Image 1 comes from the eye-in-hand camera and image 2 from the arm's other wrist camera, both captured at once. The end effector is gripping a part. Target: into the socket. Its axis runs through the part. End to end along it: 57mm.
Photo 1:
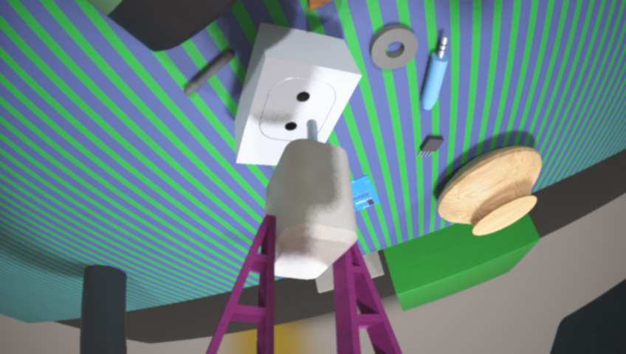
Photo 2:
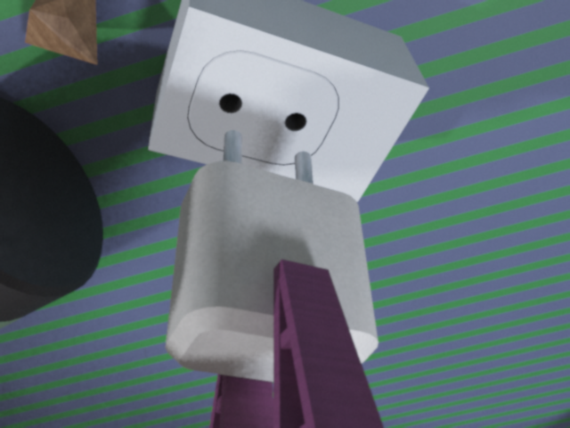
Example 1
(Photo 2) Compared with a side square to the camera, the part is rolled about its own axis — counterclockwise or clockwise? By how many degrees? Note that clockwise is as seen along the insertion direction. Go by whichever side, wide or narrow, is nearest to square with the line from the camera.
clockwise, 24°
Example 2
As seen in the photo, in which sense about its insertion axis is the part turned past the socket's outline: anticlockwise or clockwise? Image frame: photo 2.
clockwise
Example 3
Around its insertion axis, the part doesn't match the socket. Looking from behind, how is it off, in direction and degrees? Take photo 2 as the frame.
Clockwise by 2°
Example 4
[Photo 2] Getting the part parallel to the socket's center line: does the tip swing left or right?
left
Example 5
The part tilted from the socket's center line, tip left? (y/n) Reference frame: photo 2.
no
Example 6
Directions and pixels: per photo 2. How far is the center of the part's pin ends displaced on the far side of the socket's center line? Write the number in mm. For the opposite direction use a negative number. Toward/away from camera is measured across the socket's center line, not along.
-1
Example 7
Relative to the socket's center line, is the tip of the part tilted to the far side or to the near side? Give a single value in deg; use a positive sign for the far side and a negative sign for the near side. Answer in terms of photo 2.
-9
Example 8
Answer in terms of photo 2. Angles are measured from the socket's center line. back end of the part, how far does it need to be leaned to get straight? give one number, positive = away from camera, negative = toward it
-9°
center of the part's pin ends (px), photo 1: [303, 137]
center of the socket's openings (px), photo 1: [296, 112]
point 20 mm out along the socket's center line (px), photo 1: [304, 144]
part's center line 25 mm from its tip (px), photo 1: [304, 183]
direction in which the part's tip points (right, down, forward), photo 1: [-0.03, -0.79, 0.62]
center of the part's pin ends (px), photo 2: [268, 145]
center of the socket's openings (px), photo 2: [263, 112]
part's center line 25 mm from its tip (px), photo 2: [270, 225]
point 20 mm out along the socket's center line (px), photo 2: [269, 157]
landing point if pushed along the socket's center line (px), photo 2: [264, 111]
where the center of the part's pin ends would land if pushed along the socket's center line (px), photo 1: [298, 112]
